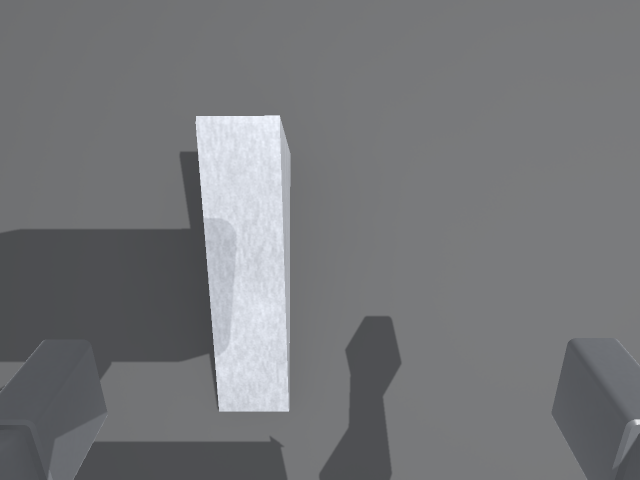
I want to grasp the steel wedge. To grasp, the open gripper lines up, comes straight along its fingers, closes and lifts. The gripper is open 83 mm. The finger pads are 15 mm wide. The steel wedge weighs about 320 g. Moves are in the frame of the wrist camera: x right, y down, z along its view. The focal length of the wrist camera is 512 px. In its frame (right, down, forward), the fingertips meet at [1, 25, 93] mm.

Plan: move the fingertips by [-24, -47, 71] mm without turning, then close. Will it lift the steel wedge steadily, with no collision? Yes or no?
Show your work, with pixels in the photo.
Open fingertips: [120, 170] and [379, 169]
Their height above the table: 11 mm
Way in: clear.
The fingers overlap it by 24 mm from their tips.
Width at the pads: 21 mm
Once gripped, the pads press on it head-on.
Weight: about 320 g
Center of mass: [250, 238]
The pads can hold that.
Answer: Yes

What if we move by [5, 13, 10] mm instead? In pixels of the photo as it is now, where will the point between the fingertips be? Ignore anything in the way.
[352, 431]

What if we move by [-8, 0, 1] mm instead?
[285, 376]

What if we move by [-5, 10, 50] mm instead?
[308, 365]

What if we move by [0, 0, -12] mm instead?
[327, 398]
